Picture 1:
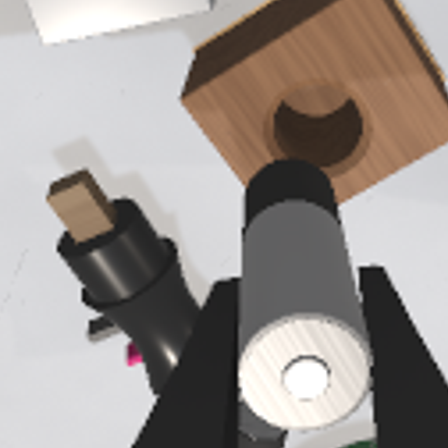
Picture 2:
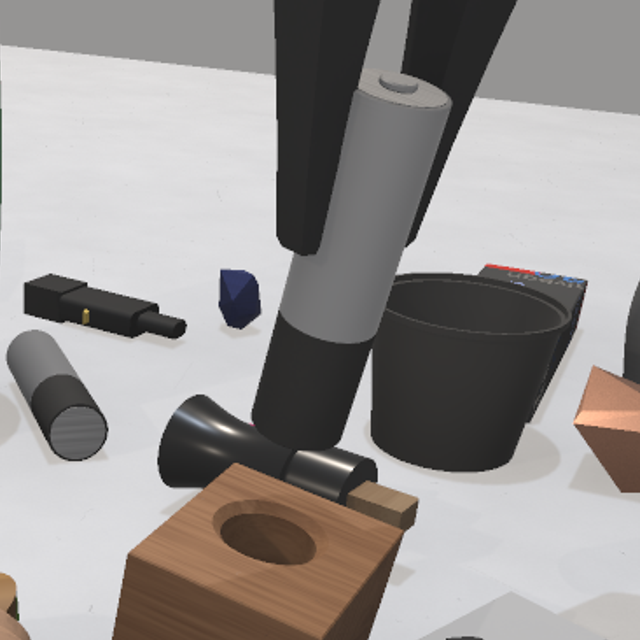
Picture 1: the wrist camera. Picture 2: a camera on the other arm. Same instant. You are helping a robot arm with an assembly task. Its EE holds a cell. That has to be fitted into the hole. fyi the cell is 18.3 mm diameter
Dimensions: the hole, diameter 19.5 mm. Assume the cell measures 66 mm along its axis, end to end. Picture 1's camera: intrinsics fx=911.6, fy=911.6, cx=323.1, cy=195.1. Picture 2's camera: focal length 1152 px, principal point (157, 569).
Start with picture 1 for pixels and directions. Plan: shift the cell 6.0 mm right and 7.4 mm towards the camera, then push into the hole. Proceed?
Not yet. Tilt the cell's rear end 3 deg left and 6 deg away from the camera, pivoting on its tip. Then make that move, and slide it straight in.
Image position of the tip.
(289, 201)
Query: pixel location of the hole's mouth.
(318, 130)
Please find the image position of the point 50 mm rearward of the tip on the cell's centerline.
(301, 320)
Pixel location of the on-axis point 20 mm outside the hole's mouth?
(319, 169)
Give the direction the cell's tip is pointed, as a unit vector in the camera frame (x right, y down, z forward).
[-0.07, -0.35, 0.93]
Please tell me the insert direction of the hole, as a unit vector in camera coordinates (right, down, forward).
[-0.02, -0.44, 0.90]
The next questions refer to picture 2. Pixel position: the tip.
(296, 425)
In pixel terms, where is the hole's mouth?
(270, 531)
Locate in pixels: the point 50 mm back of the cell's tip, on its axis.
(370, 178)
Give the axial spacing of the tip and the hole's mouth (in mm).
18.9 mm
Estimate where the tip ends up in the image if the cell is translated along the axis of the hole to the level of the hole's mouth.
(274, 507)
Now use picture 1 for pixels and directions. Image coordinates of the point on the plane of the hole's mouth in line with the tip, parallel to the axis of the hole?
(290, 162)
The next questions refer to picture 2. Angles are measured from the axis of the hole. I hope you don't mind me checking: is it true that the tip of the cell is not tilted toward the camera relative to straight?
Yes
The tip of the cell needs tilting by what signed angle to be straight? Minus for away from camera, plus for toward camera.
+6°
